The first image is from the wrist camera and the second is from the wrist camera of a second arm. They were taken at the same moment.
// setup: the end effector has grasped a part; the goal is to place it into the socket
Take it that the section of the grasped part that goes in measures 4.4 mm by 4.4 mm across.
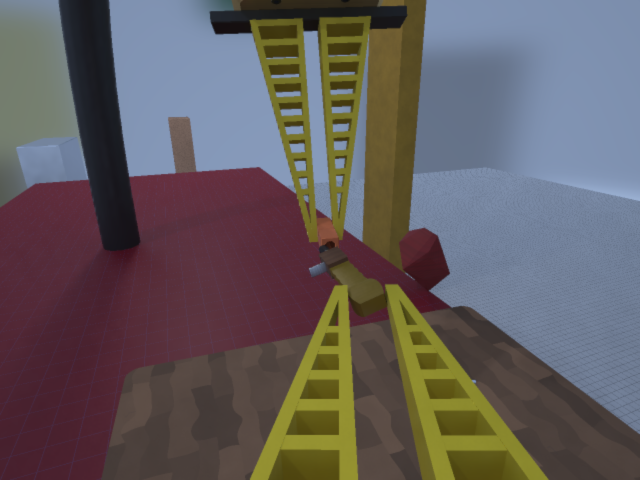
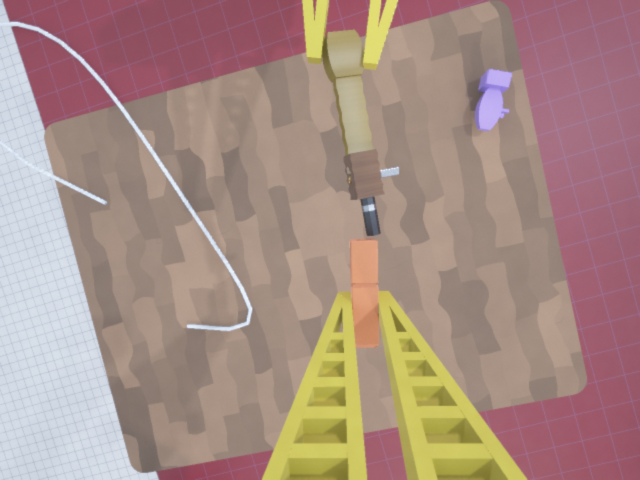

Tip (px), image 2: [373, 234]
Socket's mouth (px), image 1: [330, 246]

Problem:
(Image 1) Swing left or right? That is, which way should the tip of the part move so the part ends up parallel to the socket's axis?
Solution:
Right

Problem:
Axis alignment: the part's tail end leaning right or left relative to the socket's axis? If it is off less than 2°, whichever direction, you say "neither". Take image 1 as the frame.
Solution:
Right
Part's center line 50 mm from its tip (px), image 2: [347, 80]
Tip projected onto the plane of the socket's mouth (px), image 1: [322, 248]
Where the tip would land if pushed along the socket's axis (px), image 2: [373, 239]
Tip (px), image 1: [323, 249]
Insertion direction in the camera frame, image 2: [0.03, 1.00, 0.08]
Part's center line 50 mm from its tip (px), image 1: [359, 288]
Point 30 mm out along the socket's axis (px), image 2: [361, 147]
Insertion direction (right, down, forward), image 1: [-0.10, -0.33, 0.94]
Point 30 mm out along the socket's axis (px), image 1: [339, 271]

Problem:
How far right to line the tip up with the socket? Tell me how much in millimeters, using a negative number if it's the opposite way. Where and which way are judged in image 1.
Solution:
3.7
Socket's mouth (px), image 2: [363, 239]

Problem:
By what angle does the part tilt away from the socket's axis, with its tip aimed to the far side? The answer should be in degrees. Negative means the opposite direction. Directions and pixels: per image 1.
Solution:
1

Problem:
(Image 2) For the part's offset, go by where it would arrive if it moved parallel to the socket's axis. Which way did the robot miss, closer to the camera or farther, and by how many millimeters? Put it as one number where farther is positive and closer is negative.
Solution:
+1.1 mm
